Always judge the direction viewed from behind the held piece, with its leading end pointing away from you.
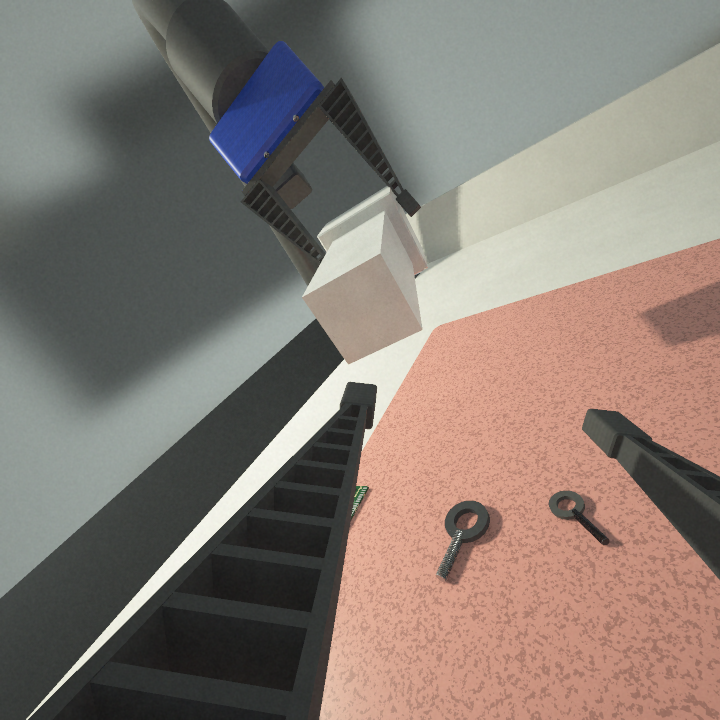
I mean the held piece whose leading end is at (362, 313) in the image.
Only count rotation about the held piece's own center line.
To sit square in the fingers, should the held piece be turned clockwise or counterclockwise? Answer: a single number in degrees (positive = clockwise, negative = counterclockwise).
14
